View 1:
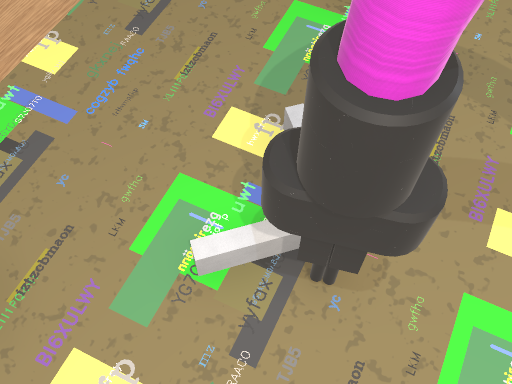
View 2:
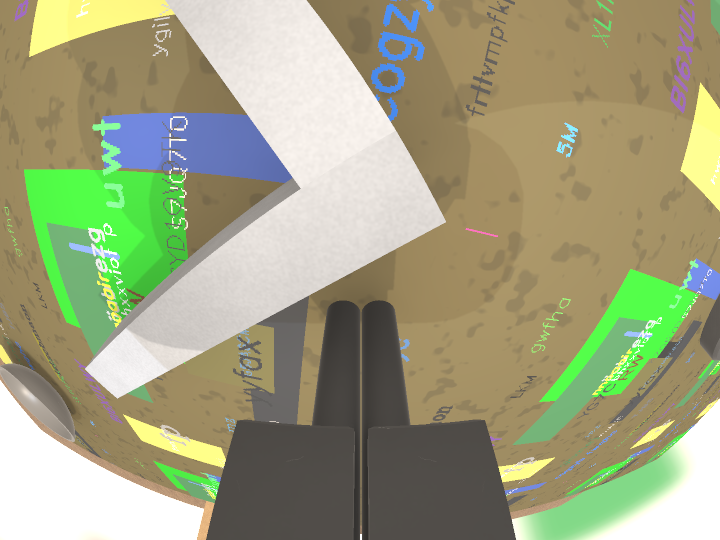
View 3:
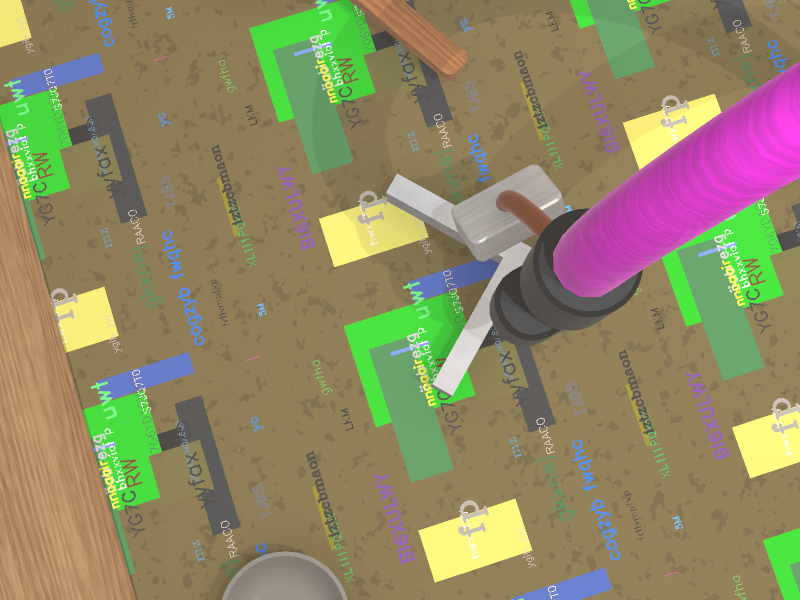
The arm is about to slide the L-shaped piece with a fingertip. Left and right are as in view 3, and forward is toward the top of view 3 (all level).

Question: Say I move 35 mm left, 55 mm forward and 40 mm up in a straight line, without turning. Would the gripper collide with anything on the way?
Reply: Yes.
